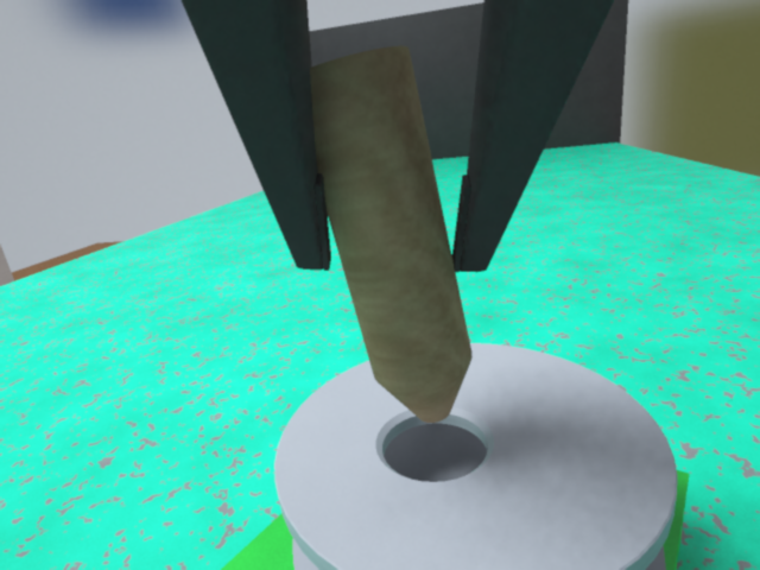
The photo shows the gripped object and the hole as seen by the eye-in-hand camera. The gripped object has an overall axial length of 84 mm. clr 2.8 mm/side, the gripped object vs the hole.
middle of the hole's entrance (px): [433, 439]
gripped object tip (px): [434, 412]
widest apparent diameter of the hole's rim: 106 px
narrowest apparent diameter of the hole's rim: 68 px
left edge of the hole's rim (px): [381, 442]
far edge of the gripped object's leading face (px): [433, 403]
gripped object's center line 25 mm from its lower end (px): [413, 326]
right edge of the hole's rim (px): [486, 436]
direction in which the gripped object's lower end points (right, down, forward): [0.24, 0.92, 0.31]
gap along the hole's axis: 16 mm
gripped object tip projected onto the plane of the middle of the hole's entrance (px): [438, 464]
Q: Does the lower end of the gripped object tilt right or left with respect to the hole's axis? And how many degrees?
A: 8 degrees right
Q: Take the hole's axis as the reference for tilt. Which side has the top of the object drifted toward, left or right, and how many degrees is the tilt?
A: Left, 8°
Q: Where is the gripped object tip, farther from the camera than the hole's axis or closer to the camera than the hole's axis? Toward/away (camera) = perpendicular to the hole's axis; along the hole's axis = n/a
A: closer
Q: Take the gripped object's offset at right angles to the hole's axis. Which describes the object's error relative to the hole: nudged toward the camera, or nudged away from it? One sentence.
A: It's nudged toward the camera.
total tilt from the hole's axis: 8 degrees
